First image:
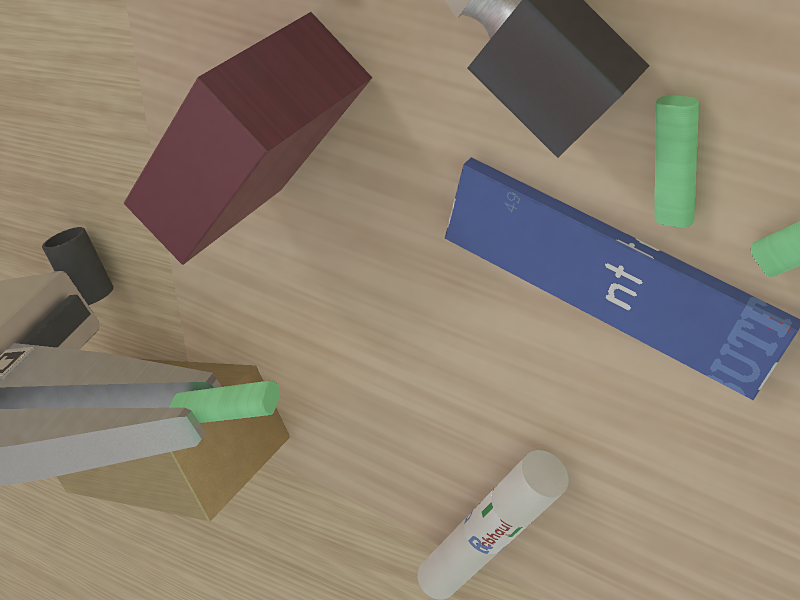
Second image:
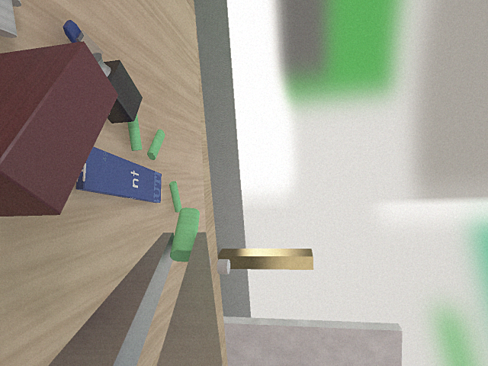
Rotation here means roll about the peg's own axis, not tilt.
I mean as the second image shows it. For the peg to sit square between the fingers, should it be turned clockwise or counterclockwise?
counterclockwise
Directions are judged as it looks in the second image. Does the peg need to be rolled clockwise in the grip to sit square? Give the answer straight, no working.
no
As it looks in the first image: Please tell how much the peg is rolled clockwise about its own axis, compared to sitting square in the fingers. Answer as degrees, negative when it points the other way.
-10.6
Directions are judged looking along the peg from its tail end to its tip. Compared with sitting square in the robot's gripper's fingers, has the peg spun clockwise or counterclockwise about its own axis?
clockwise
